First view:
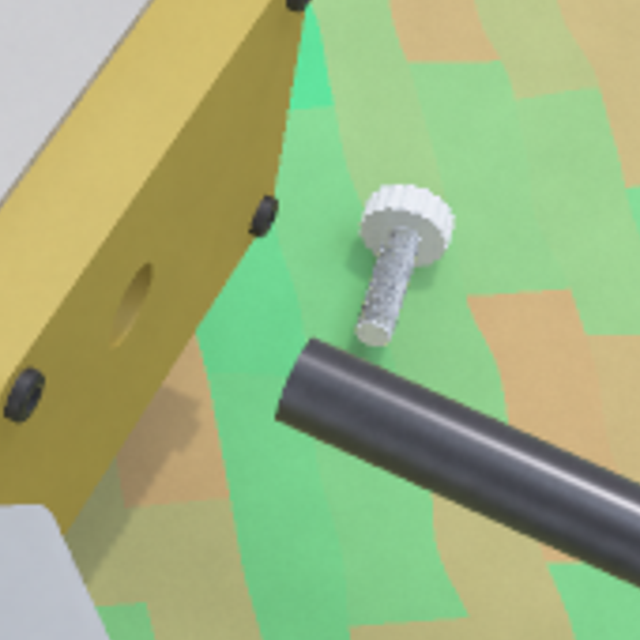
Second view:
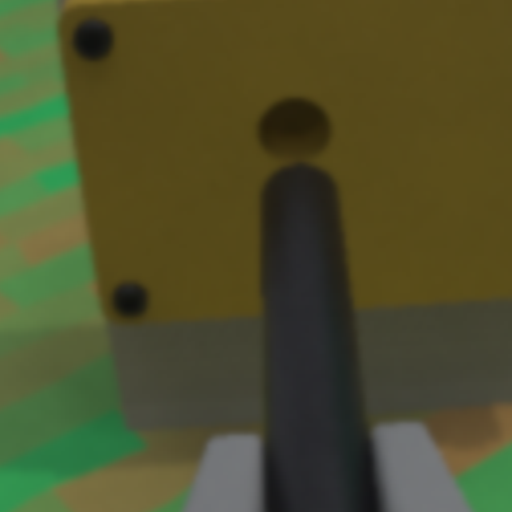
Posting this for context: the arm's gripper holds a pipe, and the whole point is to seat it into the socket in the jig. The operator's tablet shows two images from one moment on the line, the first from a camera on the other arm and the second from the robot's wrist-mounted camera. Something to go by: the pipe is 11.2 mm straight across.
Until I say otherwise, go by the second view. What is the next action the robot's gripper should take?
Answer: It's lined up and straight, so push it straight in.
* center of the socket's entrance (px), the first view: [131, 305]
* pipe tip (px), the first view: [295, 378]
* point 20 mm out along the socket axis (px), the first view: [276, 371]
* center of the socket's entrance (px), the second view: [294, 131]
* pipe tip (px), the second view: [299, 198]
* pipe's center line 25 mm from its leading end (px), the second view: [306, 293]
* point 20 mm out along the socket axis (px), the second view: [298, 190]
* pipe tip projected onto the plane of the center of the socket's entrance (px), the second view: [295, 131]
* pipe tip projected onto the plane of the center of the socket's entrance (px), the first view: [131, 304]
